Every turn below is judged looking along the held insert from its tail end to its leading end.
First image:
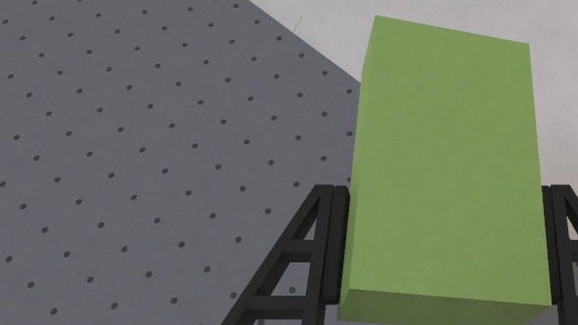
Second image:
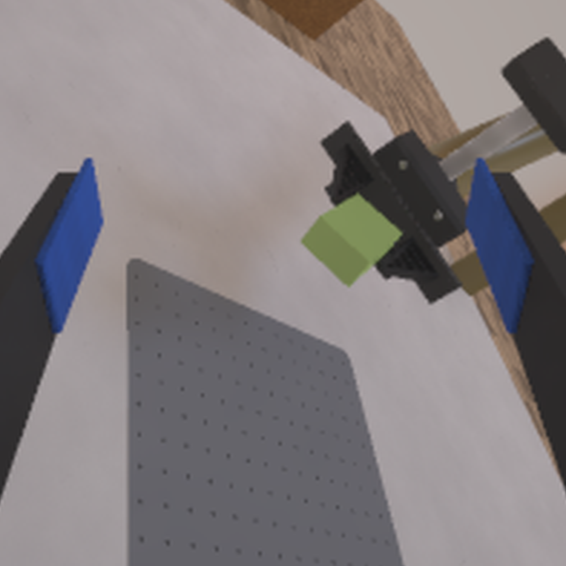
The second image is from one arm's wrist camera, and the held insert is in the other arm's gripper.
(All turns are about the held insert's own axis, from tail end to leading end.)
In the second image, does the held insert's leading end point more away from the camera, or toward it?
Toward
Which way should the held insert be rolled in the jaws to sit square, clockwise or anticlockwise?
Anticlockwise
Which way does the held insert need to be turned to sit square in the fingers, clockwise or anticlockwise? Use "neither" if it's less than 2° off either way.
Anticlockwise
